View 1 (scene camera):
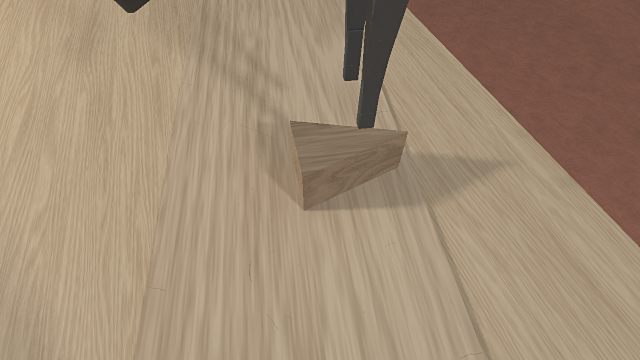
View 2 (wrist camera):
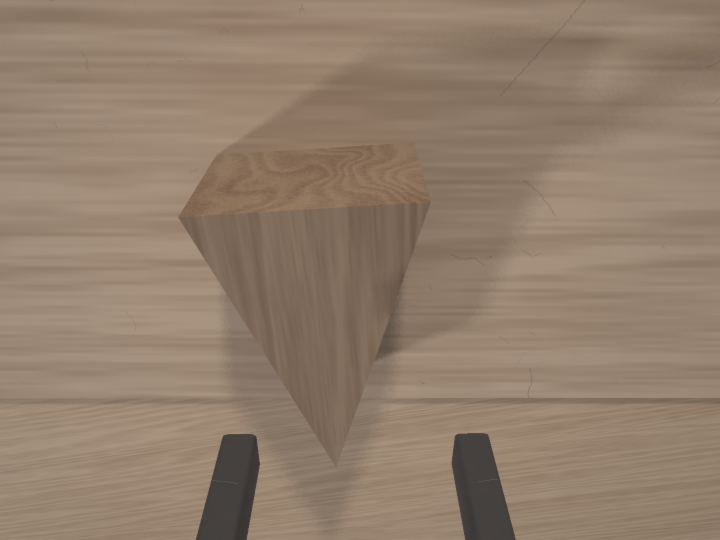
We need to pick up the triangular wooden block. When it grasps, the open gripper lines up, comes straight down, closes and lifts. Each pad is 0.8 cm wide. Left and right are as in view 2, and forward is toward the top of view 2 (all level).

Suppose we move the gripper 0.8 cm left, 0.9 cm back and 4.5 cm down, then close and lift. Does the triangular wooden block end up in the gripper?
Yes

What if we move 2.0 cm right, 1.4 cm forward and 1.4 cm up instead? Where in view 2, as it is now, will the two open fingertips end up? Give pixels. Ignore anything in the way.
(340, 456) and (566, 455)

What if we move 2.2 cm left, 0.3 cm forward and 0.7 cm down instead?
(171, 419) and (358, 418)
